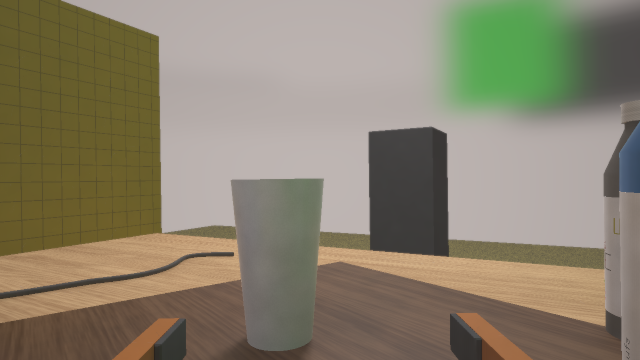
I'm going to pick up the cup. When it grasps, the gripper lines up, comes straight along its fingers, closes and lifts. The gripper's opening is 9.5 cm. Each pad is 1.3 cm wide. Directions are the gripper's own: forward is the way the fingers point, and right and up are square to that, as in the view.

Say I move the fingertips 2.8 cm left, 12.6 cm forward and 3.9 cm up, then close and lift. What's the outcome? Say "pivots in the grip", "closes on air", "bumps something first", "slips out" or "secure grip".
secure grip

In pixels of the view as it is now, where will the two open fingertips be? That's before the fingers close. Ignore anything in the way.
(206, 206) and (345, 204)

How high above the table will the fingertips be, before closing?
9.3 cm

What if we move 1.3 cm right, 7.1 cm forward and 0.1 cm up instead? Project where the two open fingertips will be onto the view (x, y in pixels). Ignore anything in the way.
(253, 280) and (428, 277)

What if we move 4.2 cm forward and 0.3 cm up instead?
(216, 292) and (418, 289)

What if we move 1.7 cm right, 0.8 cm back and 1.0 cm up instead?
(228, 316) and (506, 311)

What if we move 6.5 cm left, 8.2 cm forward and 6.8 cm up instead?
(116, 160) and (284, 158)

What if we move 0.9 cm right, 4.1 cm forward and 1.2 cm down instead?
(235, 325) and (439, 321)

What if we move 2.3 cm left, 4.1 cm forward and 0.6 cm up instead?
(164, 289) and (369, 285)
